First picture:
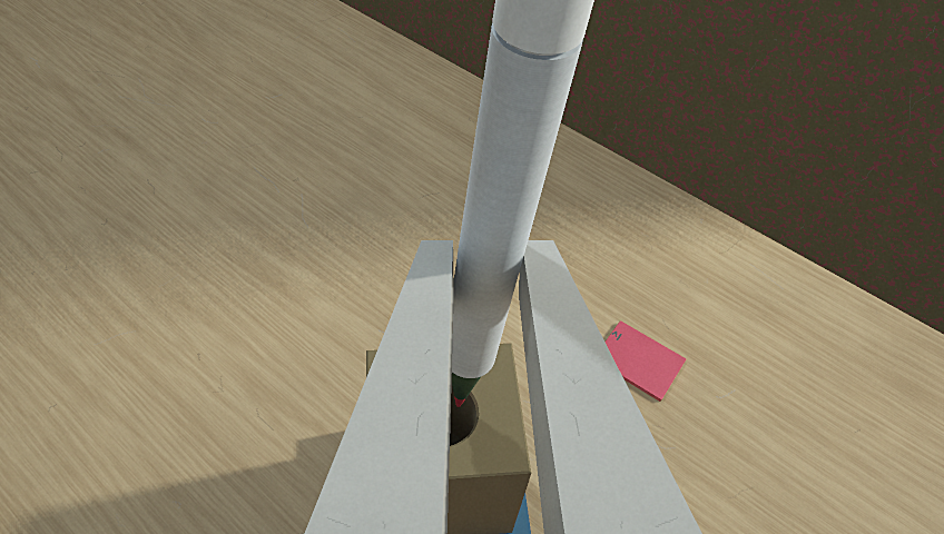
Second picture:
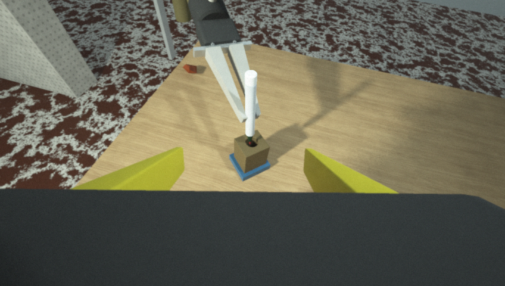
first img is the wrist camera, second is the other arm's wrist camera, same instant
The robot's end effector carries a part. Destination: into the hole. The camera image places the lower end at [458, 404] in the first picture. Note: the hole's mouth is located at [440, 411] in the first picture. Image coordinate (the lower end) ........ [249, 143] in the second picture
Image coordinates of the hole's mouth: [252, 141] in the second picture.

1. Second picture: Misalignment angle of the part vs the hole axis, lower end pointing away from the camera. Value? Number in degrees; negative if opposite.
1.3
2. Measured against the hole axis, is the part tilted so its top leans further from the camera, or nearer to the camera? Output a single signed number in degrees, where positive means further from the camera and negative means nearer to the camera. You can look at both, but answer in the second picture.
-1.3
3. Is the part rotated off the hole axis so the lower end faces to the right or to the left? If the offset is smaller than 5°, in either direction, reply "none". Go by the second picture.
none
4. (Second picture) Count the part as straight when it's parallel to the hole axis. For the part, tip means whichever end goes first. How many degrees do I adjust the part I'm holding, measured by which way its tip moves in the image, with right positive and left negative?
-3.0°
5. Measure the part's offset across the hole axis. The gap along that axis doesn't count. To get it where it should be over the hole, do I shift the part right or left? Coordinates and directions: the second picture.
right
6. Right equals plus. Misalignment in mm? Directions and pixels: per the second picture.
-3 mm
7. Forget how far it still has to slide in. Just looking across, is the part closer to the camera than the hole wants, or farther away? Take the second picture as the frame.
closer
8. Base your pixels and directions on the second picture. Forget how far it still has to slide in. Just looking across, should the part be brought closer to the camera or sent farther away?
farther away
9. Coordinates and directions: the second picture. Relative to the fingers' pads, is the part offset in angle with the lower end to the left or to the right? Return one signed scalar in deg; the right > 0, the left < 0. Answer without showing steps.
6.0
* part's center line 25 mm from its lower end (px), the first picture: [467, 362]
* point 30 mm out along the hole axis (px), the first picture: [442, 359]
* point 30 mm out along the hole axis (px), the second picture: [253, 130]
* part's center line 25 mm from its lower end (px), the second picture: [250, 134]
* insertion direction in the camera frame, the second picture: [-0.07, 0.59, 0.81]
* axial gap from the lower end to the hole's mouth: 0 mm
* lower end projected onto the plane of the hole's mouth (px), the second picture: [249, 143]
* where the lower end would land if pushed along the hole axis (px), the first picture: [458, 405]
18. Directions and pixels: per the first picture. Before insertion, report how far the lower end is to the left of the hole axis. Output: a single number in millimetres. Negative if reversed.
-5
